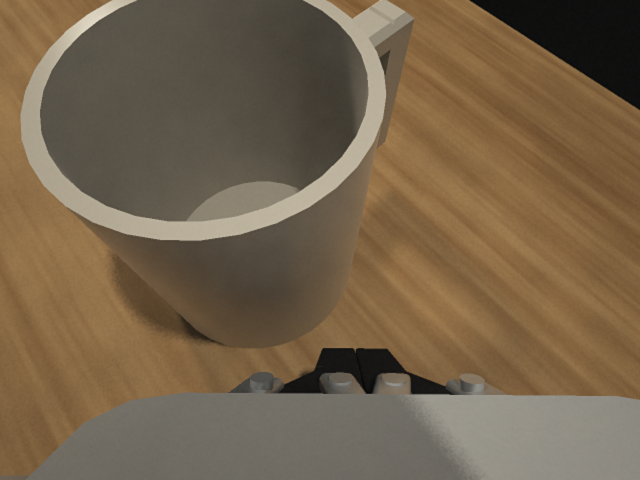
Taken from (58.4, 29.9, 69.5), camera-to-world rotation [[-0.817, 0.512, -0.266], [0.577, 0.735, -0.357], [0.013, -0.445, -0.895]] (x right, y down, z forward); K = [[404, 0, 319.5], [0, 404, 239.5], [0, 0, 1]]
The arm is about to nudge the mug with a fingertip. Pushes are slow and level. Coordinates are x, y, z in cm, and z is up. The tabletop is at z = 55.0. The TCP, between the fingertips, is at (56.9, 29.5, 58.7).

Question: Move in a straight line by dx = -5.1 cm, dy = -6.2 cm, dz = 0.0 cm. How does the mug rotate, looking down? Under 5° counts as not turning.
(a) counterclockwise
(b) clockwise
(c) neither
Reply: a

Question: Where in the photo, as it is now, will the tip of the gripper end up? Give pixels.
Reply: (361, 138)

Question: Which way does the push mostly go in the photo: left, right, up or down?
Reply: up

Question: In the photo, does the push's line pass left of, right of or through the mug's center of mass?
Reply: Right of it

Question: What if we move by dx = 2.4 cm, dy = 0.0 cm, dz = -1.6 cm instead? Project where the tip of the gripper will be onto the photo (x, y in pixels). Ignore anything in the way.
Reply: (278, 447)

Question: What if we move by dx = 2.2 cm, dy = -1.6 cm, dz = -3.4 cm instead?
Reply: (263, 398)

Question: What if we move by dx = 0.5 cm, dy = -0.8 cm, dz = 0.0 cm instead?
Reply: (321, 370)

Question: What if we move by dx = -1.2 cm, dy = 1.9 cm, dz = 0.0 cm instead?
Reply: (439, 422)
